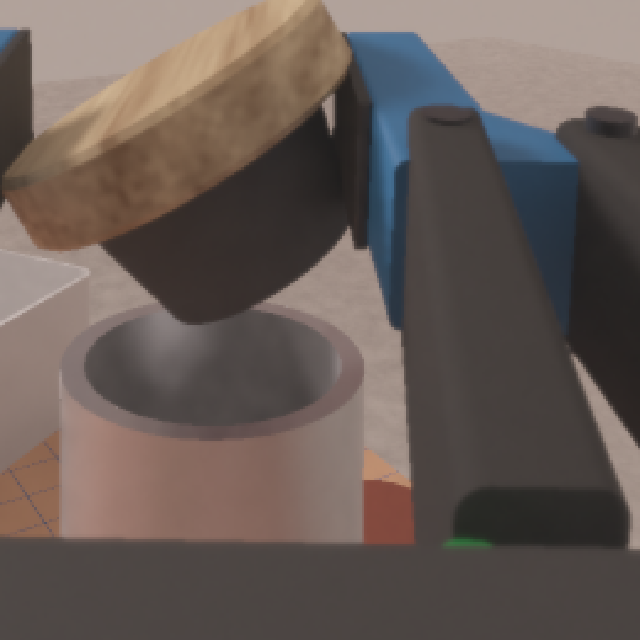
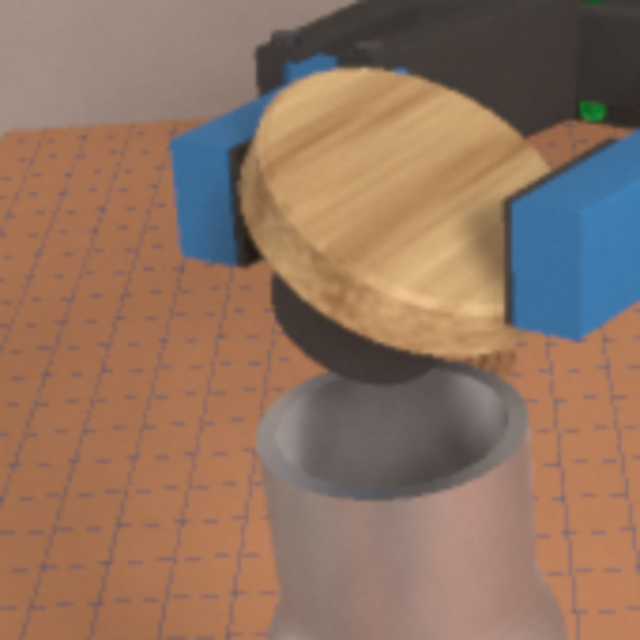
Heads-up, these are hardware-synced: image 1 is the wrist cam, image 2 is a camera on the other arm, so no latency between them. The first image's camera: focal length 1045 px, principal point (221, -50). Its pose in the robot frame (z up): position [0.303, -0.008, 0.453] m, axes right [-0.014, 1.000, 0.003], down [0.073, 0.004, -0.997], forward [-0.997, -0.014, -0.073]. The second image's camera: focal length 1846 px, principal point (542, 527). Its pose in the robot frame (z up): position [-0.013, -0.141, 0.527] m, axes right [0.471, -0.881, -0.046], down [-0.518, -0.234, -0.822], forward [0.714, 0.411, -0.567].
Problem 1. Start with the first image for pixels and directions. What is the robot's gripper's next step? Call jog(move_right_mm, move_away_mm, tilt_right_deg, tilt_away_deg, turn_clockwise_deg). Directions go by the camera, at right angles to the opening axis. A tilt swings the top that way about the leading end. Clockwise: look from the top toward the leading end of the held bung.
jog(-6.3, 3.3, 30, 0, 0)
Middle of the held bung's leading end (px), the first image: (262, 259)
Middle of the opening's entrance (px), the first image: (212, 358)
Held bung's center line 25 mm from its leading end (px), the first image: (161, 87)
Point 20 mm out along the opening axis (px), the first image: (212, 206)
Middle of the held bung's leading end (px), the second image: (358, 315)
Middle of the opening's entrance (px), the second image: (392, 424)
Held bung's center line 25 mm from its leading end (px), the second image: (422, 188)
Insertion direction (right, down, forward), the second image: [0.05, 0.82, 0.57]
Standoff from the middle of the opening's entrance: 14.5 mm
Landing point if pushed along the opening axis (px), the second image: (368, 404)
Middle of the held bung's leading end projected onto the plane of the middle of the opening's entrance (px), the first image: (261, 371)
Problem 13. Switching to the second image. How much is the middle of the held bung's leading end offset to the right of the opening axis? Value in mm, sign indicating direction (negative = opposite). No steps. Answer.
-3.2
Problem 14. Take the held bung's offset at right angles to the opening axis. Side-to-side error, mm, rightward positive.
-3.2 mm
